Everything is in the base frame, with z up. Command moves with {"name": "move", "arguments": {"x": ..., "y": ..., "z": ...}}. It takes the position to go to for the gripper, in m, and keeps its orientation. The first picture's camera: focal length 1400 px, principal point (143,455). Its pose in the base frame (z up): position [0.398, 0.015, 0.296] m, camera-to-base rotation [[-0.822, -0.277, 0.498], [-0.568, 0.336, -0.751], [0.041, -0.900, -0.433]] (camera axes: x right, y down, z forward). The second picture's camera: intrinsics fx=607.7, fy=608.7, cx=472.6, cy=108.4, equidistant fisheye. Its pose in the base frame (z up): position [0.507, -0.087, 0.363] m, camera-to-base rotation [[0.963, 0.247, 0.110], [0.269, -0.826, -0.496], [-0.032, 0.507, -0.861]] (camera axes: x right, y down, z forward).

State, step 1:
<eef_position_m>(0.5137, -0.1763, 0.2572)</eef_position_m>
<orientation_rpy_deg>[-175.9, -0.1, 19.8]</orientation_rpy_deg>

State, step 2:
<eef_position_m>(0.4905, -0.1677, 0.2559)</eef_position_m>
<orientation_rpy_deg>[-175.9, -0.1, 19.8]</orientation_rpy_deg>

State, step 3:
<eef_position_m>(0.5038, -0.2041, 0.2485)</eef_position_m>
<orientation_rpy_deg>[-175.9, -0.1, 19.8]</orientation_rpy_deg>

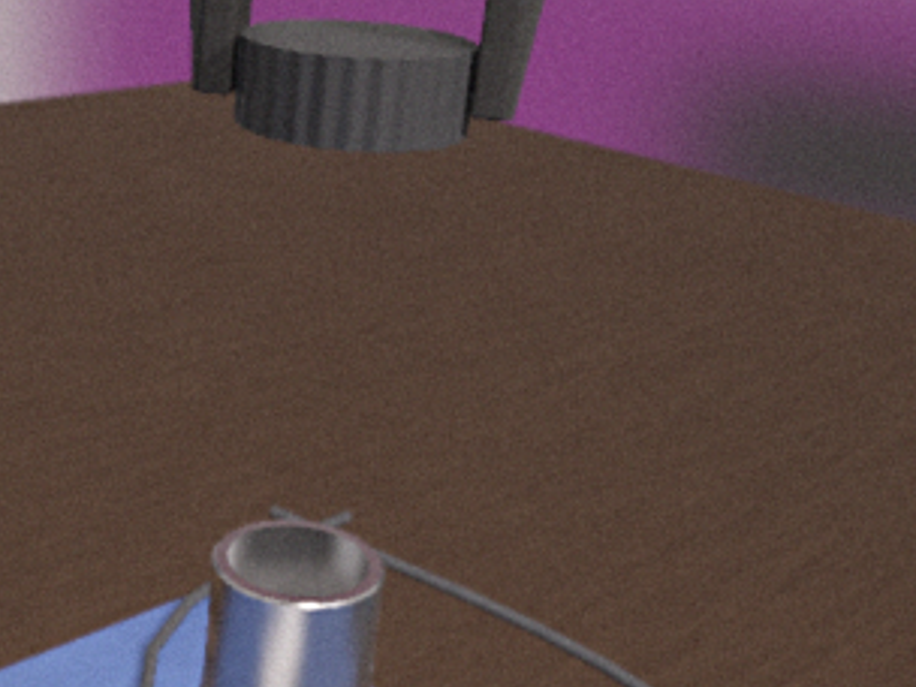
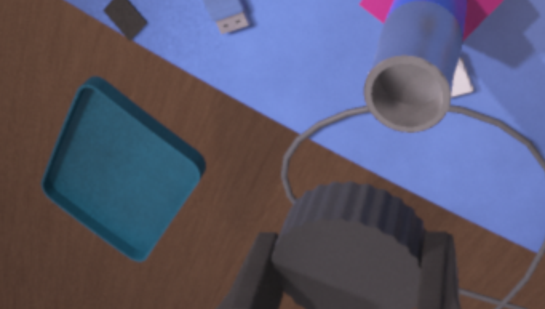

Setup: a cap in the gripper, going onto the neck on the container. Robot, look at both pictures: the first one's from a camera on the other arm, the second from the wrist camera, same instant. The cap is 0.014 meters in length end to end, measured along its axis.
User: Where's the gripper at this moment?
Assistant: (0.5038, -0.2041, 0.2485)

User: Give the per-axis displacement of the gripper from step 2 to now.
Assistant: (0.0133, -0.0364, -0.0074)

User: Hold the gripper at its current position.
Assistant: {"name": "move", "arguments": {"x": 0.5038, "y": -0.2041, "z": 0.2485}}

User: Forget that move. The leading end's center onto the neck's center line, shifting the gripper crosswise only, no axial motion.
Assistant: {"name": "move", "arguments": {"x": 0.5076, "y": -0.2092, "z": 0.2485}}
